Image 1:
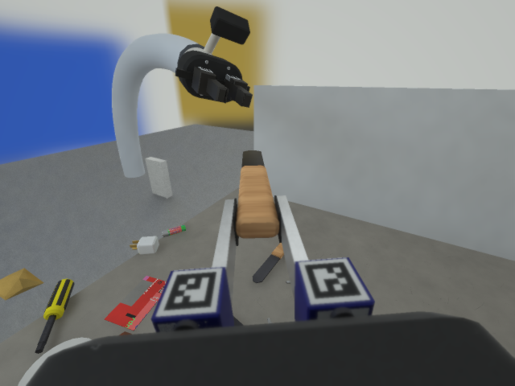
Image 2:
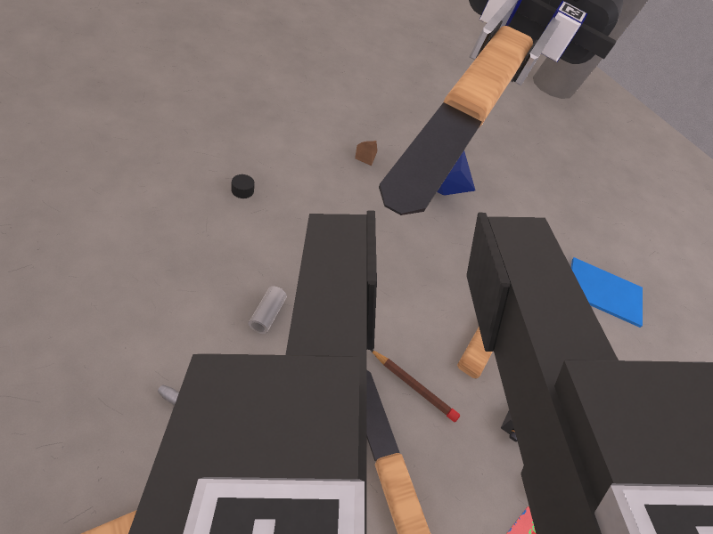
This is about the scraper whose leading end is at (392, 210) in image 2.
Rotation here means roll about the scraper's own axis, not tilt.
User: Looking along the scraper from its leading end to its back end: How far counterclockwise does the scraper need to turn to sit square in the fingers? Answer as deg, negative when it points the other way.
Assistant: -3
